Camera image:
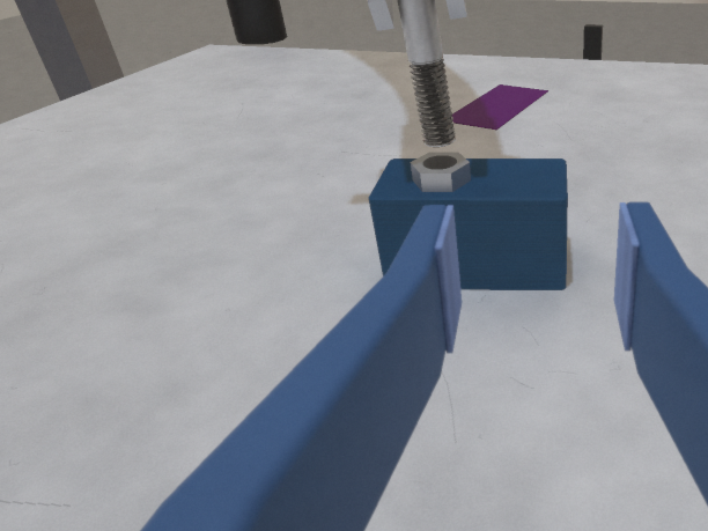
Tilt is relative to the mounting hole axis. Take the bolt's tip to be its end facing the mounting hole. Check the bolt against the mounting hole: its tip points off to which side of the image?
Right

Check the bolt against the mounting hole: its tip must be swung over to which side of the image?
Left

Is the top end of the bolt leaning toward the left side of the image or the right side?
Left side

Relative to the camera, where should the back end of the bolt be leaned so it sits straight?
Away from the camera

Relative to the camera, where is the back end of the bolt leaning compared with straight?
Toward the camera

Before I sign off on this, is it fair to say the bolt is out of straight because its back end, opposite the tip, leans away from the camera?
No

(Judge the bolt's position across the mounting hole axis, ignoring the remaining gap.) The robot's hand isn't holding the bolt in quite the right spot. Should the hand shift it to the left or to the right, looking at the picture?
It should shift it to the left.

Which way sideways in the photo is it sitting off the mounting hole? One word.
right
